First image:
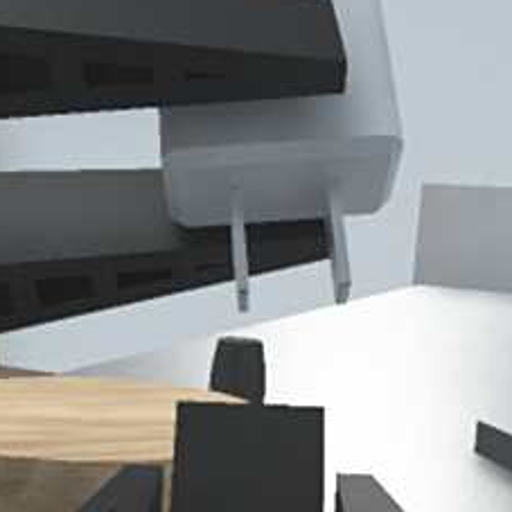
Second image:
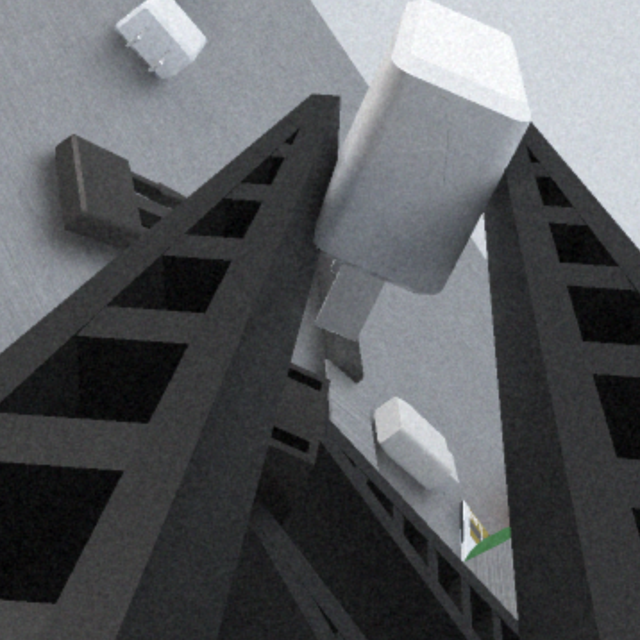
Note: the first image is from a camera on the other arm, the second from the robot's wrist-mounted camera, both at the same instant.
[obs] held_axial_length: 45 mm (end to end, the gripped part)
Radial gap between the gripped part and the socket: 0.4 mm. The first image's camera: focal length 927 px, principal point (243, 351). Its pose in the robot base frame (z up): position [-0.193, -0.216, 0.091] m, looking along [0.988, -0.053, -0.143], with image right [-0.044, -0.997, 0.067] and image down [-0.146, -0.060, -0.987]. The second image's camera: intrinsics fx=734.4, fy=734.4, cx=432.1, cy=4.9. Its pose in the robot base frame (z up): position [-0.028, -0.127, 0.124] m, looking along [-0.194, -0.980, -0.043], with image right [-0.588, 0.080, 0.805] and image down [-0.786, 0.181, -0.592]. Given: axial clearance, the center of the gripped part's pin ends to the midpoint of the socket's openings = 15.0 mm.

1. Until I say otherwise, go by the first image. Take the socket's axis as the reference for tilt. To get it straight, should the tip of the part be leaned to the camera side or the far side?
Lean it 2.5° to the far side.

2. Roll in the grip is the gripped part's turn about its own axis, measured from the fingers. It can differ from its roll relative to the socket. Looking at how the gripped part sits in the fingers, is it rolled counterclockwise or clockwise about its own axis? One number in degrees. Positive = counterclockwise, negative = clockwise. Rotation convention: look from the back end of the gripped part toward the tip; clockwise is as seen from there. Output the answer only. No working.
-1.3

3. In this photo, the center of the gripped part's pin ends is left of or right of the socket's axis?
right

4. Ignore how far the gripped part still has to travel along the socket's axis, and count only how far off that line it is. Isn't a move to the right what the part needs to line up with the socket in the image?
No

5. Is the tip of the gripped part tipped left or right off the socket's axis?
right

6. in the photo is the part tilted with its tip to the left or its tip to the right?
right

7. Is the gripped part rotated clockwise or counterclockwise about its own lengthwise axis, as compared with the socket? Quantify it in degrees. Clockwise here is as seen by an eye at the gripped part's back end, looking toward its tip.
0.0°
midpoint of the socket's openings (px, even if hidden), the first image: (251, 413)
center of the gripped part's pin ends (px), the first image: (293, 299)
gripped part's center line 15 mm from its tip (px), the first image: (282, 196)
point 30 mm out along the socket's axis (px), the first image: (259, 193)
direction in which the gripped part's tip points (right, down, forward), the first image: [0.08, 0.93, -0.36]
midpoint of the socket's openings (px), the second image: (293, 406)
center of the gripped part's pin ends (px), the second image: (342, 302)
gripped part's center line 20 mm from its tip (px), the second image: (394, 193)
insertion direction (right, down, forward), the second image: [-0.45, 0.88, 0.13]
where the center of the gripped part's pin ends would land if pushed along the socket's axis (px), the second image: (299, 384)
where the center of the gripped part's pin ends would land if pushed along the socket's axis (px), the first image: (290, 414)

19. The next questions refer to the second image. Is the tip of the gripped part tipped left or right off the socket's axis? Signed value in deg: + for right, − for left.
1.5

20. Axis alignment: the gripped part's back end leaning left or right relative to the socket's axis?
left
